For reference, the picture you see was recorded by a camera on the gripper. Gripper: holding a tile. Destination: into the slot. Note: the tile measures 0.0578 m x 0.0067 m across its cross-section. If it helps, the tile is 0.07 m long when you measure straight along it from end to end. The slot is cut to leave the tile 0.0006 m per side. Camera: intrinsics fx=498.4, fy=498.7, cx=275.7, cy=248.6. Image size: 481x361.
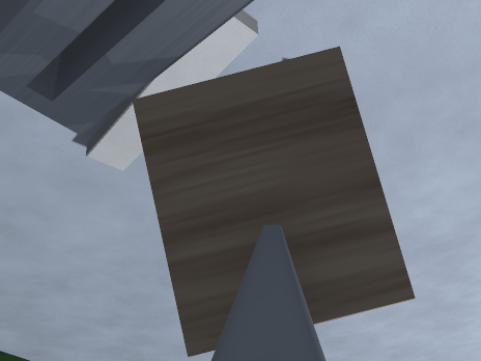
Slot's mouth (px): [101, 36]
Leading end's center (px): [237, 78]
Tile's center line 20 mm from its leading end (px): [254, 145]
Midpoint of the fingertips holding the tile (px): [276, 244]
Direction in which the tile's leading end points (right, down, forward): [-0.24, -0.96, 0.17]
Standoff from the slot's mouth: 0.0052 m
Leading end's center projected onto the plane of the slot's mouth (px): [236, 65]
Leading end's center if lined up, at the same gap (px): [99, 49]
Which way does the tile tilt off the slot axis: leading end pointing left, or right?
Left
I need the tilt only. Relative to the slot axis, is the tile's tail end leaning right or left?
Right
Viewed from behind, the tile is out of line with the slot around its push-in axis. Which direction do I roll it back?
Counterclockwise
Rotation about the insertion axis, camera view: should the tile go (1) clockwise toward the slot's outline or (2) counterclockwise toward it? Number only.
2
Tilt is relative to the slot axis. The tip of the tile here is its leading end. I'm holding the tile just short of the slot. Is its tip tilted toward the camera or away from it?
Toward the camera.
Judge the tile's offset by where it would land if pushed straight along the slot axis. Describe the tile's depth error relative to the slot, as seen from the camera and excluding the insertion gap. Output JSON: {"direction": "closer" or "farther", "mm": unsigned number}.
{"direction": "farther", "mm": 4.7}
